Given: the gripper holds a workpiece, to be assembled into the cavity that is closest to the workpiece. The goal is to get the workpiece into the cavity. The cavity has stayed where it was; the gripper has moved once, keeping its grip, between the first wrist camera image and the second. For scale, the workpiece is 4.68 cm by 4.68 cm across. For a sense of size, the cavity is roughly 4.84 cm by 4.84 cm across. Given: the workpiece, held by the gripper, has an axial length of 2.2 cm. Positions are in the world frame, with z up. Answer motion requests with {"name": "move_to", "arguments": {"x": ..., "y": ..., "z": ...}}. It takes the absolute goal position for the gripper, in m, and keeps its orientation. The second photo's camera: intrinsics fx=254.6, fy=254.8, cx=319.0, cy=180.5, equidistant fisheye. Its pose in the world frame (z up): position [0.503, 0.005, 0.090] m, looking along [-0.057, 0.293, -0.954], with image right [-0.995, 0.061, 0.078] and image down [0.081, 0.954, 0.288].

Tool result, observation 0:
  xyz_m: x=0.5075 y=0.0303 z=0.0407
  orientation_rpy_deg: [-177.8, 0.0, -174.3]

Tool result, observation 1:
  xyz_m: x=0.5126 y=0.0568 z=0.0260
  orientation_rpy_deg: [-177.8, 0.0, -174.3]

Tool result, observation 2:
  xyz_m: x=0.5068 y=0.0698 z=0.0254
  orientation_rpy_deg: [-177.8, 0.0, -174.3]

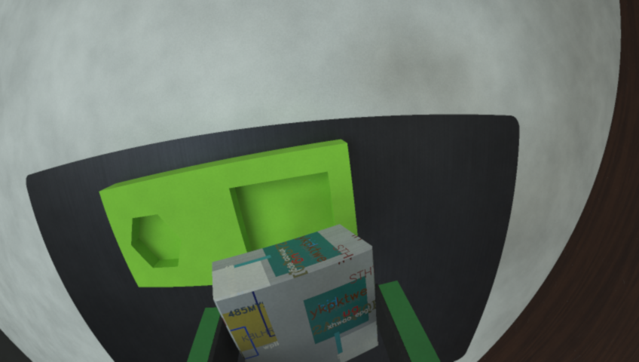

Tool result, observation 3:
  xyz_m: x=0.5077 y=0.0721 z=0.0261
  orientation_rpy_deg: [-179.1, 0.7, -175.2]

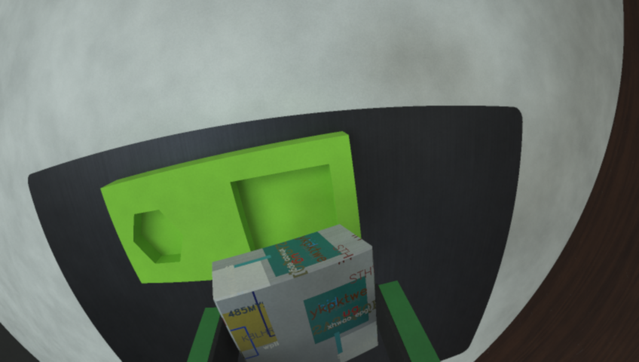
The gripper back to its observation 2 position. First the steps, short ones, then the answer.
Now at x=0.5077 y=0.0721 z=0.0261
Move by x=-0.0009 y=-0.0023 z=-0.0007
x: 0.5077 - 0.0009 = 0.5068
y: 0.0721 - 0.0023 = 0.0698
z: 0.0261 - 0.0007 = 0.0254
=> {"name": "move_to", "arguments": {"x": 0.5068, "y": 0.0698, "z": 0.0254}}
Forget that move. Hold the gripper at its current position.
{"name": "move_to", "arguments": {"x": 0.5077, "y": 0.0721, "z": 0.0261}}
